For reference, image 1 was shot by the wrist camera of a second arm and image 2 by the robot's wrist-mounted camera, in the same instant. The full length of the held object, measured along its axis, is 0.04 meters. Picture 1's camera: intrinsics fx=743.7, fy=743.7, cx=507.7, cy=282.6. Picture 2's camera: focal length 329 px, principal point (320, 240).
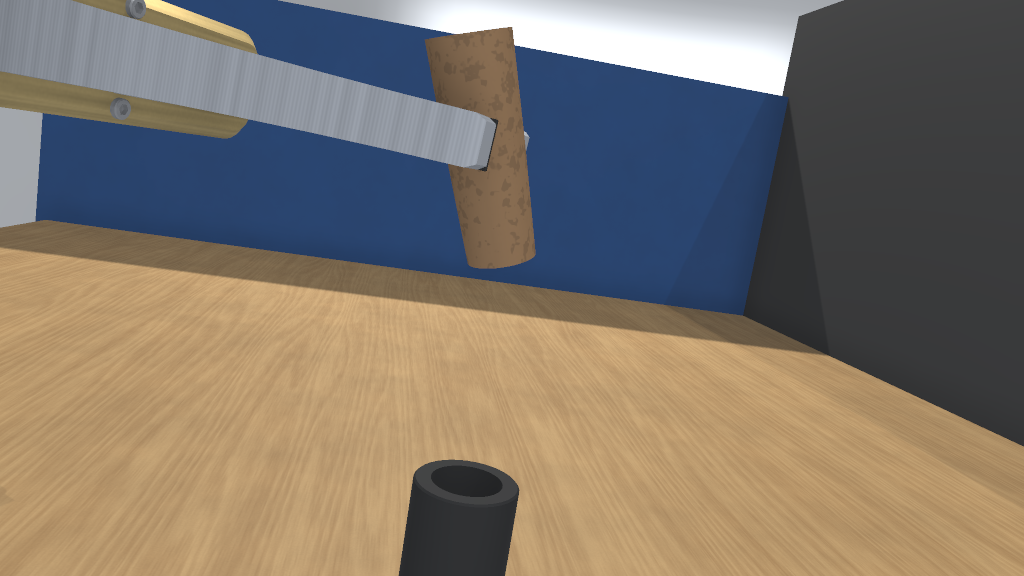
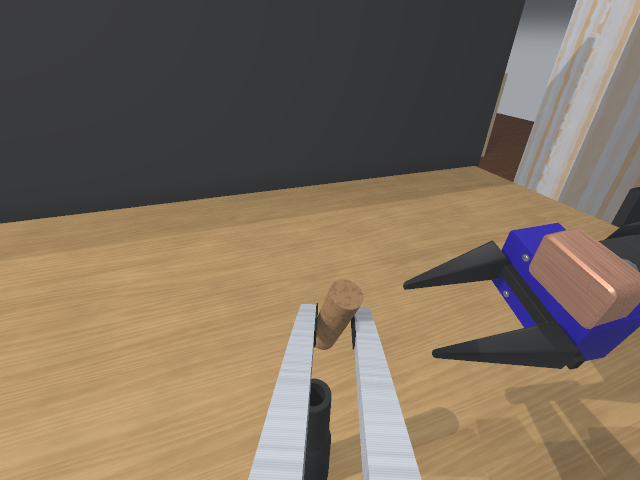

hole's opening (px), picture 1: (466, 480)
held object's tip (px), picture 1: (501, 257)
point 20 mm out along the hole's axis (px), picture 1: (482, 385)
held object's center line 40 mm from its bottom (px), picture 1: (468, 34)
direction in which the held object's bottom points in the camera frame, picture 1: [0.14, 0.94, 0.30]
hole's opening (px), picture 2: (313, 394)
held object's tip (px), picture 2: (322, 337)
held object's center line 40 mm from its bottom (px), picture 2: (346, 294)
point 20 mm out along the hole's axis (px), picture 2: (313, 372)
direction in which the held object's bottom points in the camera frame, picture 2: [-0.25, 0.67, 0.70]
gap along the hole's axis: 46 mm
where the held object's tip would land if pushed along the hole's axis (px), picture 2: (320, 393)
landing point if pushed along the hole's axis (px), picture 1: (464, 489)

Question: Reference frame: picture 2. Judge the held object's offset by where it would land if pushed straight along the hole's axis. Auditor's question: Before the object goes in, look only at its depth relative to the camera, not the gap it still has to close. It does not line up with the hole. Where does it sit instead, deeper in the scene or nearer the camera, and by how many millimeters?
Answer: Deeper in the scene, 1 mm

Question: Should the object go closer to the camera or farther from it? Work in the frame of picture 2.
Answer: Closer

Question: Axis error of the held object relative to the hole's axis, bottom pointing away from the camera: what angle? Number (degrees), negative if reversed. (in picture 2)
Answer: 14

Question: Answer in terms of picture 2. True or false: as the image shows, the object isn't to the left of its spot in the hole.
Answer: True

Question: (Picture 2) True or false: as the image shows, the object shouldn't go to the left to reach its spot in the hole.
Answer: False

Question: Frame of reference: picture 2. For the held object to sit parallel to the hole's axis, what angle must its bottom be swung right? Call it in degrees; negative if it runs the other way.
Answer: 13

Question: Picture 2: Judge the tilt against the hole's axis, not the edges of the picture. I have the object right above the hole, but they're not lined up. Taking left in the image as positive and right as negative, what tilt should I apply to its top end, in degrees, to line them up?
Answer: 13°

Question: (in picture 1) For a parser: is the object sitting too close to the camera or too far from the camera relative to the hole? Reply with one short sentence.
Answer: It is too close to the camera.
